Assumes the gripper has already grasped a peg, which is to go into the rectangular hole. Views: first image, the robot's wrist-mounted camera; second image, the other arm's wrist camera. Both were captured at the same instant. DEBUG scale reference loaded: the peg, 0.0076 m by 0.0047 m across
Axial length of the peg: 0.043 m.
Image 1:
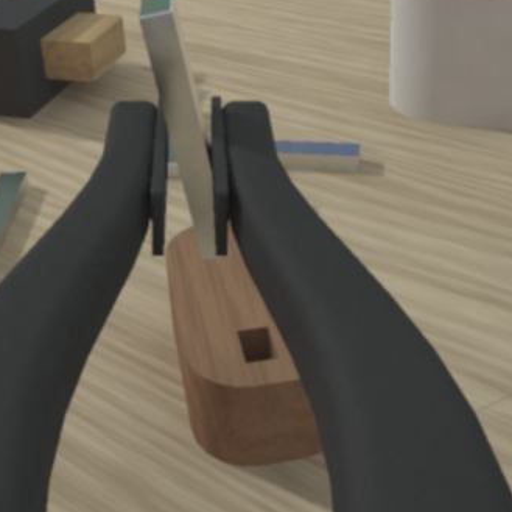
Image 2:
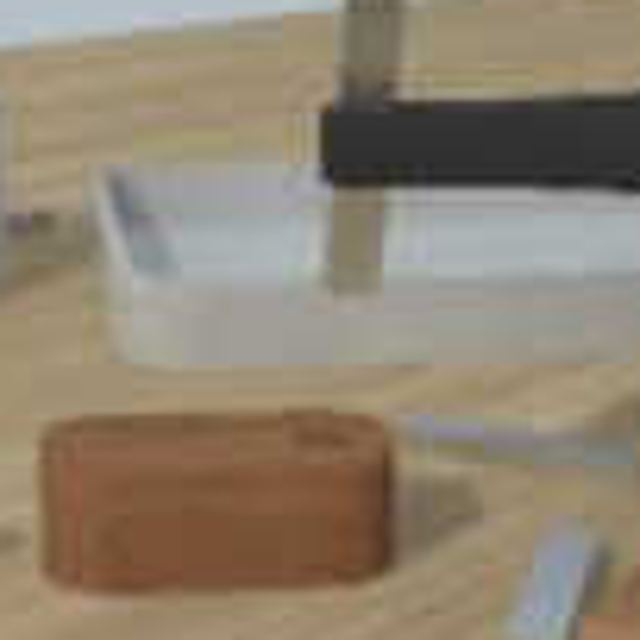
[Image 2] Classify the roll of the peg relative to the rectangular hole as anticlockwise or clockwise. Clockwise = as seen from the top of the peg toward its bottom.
Clockwise
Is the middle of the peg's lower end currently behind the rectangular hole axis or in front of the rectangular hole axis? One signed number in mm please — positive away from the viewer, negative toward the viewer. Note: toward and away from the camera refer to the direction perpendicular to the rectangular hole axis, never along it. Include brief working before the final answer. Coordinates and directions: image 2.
Image 2: bottom at (351, 289), rectangular hole at (325, 439)
Image 1: bottom at (216, 244), rectangular hole at (257, 344)
Let g be the gap along the axis, d the offset away from image 2's camera, and s the offset to the right in image 2
s ≈ 3.3 mm
In image 2 it looks 20.8 mm out along the axis: 0.95 g + 0.3 d = 20.8
In image 1 it looks -5.6 mm across the axis (right is positive): 1.0 d + 0.03 s = -5.6
Solving: g = 23.7 mm, d = -5.7 mm
=> -5.7
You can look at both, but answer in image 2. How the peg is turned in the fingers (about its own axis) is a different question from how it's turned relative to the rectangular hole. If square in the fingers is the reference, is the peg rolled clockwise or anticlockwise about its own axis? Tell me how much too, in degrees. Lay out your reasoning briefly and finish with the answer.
Across its bottom, its midline runs from (323, 287) to (378, 290)
Square in the fingers, that would run from (323, 286) to (378, 291)
So it's rolled about 1° anticlockwise
=> Anticlockwise, 1°
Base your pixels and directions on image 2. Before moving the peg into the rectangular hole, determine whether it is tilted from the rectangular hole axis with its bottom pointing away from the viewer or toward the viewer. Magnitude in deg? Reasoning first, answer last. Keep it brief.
If it were straight, the peg would be seen about 77° from end-on
It's seen about 69° from end-on
Its top leans 77 - 69 = 8° toward the viewer, so its bottom points away from the viewer
=> Away, 8°
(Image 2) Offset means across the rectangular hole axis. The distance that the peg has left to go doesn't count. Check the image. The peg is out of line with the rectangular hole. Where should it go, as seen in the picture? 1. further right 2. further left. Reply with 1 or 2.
2
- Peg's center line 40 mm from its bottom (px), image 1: (160, 22)
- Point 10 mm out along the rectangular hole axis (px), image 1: (254, 298)
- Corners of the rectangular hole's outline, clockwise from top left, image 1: (236, 331), (268, 326), (278, 358), (245, 363)
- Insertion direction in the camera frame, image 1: [0.08, 0.91, 0.41]
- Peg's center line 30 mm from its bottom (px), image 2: (368, 72)
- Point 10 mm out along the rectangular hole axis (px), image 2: (326, 373)
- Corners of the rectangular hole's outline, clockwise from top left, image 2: (293, 434), (352, 432), (358, 444), (298, 446)
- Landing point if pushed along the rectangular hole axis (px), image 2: (349, 452)
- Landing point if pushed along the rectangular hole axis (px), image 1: (225, 359)
